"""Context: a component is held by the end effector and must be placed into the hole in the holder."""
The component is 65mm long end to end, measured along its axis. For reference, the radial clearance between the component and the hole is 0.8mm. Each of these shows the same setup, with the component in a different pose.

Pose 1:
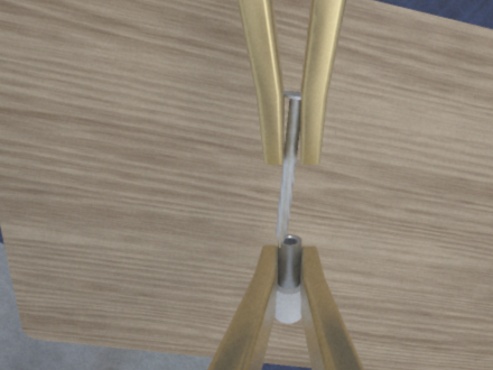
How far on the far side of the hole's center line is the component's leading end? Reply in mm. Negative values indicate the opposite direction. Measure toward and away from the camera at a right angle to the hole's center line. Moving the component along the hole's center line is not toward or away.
-7
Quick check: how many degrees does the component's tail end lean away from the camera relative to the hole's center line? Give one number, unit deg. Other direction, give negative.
-1
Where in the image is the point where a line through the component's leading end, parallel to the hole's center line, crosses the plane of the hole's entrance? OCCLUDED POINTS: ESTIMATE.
[279, 247]
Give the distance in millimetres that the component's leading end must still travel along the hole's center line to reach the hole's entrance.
0 mm

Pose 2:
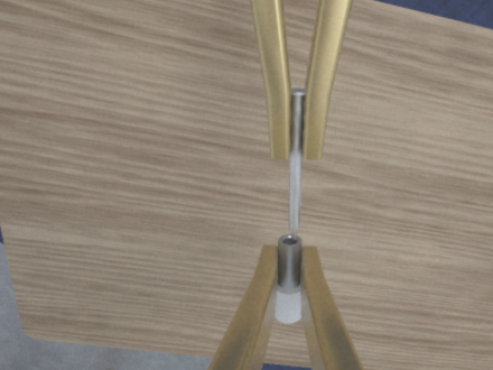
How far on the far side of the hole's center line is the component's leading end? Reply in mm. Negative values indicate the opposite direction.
0
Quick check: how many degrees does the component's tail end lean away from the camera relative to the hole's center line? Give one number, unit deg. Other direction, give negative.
0
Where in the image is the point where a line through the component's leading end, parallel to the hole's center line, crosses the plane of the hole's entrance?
[293, 240]
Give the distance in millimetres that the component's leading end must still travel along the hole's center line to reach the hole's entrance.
0 mm
